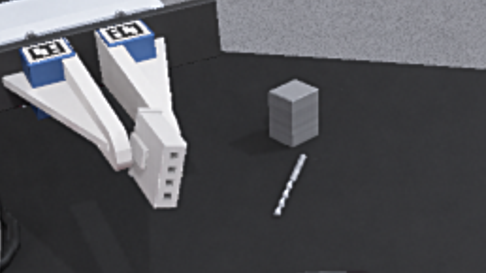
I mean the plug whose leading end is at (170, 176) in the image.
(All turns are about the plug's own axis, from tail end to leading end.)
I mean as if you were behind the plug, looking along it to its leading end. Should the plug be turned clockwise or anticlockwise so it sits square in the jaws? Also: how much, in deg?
Clockwise, 16.5 deg
